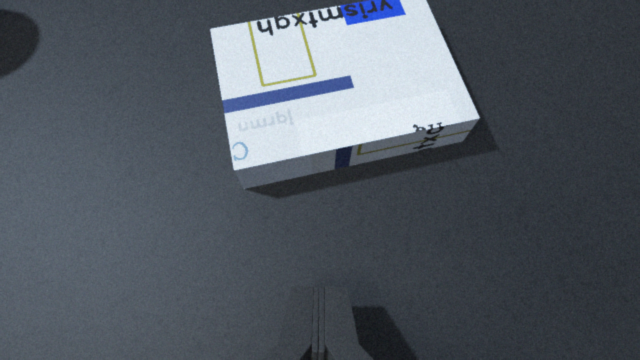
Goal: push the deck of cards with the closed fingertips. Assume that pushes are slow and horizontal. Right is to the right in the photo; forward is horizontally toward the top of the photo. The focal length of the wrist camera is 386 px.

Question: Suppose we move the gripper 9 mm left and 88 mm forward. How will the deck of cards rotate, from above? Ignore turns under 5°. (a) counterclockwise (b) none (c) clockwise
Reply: c

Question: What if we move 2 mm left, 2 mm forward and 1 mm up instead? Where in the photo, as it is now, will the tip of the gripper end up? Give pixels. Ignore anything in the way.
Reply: (311, 302)

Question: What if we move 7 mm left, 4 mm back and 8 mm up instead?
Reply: (297, 321)

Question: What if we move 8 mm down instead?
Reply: (319, 310)
